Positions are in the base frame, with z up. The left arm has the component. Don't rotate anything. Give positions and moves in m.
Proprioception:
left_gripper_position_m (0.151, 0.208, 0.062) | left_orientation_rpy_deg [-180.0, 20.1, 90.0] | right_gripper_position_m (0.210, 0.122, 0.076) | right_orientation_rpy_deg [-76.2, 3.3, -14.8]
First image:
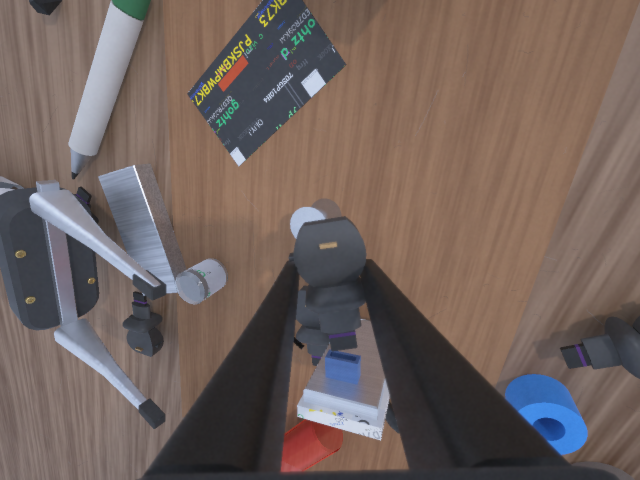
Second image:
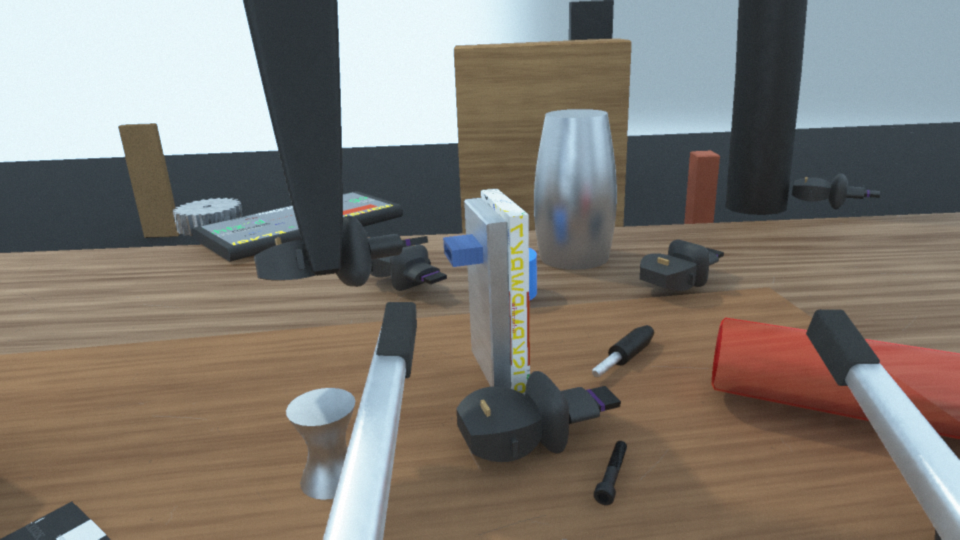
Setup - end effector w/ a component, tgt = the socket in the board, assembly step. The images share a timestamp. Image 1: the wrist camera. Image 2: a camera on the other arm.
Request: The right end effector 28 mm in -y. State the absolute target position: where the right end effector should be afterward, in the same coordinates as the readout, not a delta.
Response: (0.210, 0.094, 0.076)
